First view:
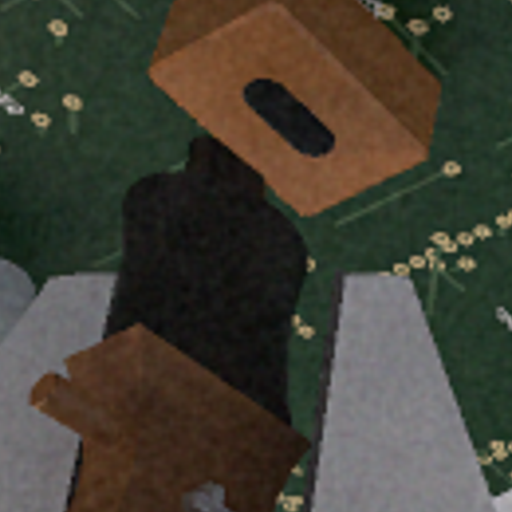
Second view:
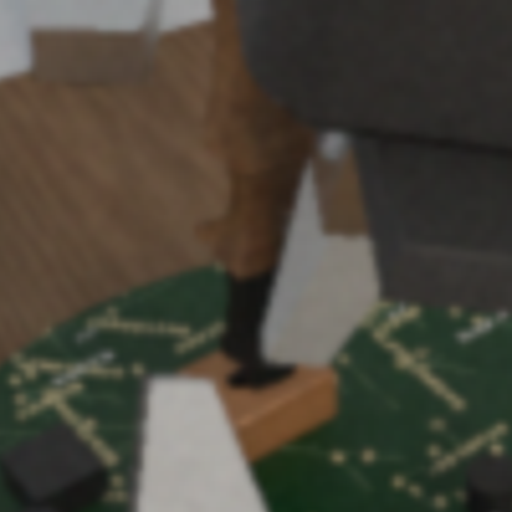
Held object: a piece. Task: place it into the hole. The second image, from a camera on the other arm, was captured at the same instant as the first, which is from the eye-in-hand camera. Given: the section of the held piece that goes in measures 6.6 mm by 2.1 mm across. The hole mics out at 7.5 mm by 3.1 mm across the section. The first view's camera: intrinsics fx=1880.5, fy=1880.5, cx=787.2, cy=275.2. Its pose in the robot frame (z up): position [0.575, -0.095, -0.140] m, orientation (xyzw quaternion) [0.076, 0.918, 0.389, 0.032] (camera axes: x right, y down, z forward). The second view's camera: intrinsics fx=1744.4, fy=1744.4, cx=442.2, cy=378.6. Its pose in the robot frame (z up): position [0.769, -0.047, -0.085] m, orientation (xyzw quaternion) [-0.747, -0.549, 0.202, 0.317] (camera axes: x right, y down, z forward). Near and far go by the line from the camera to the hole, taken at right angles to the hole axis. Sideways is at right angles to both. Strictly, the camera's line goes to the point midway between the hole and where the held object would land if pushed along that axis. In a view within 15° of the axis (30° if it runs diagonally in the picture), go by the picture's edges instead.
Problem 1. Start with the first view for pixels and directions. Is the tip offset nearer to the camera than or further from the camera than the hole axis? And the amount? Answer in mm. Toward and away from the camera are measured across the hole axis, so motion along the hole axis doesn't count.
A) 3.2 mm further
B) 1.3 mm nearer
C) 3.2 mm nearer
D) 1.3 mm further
A
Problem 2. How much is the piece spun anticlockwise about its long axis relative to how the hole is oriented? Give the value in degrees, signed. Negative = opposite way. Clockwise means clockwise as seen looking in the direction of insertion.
-1
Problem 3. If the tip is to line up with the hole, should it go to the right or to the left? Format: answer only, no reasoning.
right
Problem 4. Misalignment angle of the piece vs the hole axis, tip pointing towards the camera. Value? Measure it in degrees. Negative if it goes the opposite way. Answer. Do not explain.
3
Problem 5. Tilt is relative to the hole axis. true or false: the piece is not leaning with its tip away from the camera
true
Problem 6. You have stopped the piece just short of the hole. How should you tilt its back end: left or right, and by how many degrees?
Left, 6°
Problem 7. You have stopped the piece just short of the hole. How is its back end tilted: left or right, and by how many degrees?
Right, 6°
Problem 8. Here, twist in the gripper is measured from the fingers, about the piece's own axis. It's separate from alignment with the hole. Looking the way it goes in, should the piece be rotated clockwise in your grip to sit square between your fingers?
Yes
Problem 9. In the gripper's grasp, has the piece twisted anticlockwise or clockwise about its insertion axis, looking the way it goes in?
Anticlockwise
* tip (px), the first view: x=228, y=162
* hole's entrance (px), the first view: x=289, y=118
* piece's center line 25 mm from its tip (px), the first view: x=183, y=466
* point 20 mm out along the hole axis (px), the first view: x=229, y=332
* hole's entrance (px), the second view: x=254, y=372
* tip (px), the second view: x=271, y=380
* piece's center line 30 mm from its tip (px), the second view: x=285, y=171
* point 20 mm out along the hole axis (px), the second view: x=248, y=249
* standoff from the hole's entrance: 2.6 mm
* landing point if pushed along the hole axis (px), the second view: x=271, y=394
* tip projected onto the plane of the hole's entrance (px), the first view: x=236, y=137
